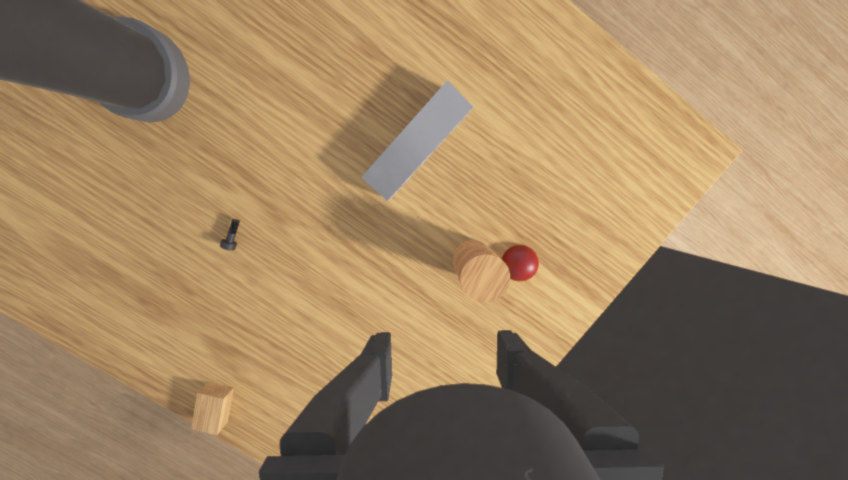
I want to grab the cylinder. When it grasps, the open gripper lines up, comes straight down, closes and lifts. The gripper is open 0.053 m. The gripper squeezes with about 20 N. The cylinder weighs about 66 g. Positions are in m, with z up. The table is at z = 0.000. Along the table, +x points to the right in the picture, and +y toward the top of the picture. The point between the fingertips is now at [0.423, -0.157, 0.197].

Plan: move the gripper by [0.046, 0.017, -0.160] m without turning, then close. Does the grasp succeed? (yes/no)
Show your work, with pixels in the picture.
Open fingertips: [452, 252] and [506, 251]
Their height above the table: 0.037 m
Way in: clear.
The fingers overlap it by 0.037 m from their tips.
Width at the pads: 0.042 m
Once gripped, the pads press on it about 15° from head-on.
Weight: about 66 g
Center of mass: [478, 267], 0.015 m horizontally from the middle of where it's gripped
The pads can hold that.
Answer: yes

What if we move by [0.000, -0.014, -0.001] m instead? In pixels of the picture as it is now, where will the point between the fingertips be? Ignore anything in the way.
[442, 377]

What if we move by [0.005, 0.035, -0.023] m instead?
[451, 274]
